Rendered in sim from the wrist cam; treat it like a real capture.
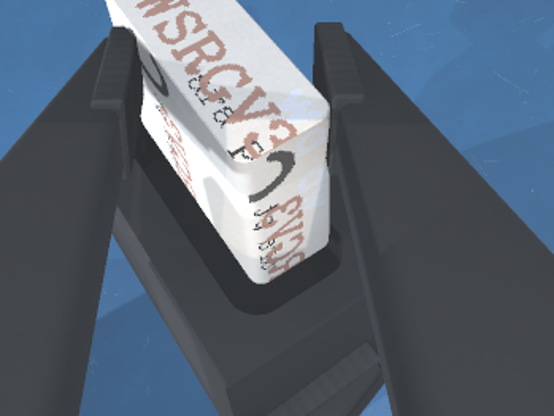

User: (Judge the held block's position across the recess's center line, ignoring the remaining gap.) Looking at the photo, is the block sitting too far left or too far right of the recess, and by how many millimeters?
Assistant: Too far right, 1 mm
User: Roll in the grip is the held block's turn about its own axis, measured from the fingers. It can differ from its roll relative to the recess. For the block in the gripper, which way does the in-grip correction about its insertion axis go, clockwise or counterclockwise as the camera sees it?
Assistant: clockwise
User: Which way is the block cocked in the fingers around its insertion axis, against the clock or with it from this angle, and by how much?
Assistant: Against the clock, 30.6°
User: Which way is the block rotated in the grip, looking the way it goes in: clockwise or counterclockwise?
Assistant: counterclockwise
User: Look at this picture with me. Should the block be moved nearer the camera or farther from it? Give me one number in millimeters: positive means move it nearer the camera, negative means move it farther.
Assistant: +1 mm
